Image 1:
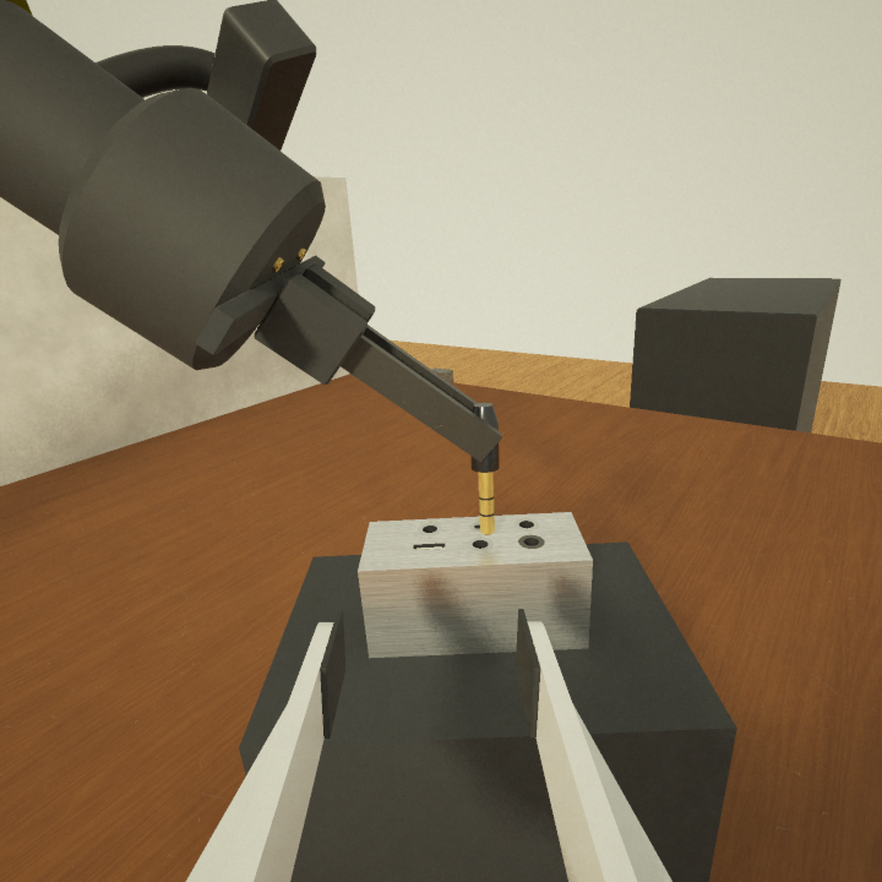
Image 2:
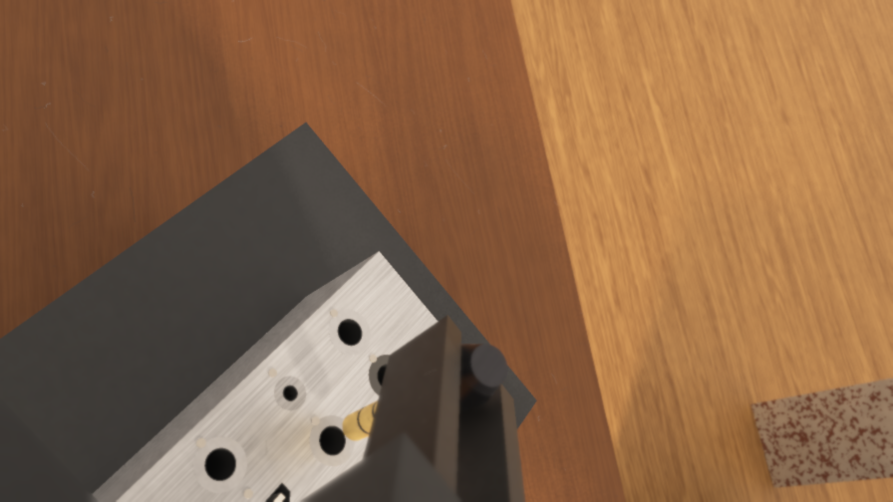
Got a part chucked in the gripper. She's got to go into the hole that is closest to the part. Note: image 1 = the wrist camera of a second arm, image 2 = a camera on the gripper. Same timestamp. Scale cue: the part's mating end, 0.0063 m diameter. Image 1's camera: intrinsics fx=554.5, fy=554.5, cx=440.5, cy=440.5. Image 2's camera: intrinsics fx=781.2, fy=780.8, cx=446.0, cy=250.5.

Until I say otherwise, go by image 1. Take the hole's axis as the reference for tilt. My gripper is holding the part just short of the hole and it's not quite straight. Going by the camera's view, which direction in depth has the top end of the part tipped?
Away from the camera

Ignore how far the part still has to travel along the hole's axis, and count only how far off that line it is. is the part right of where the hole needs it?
yes
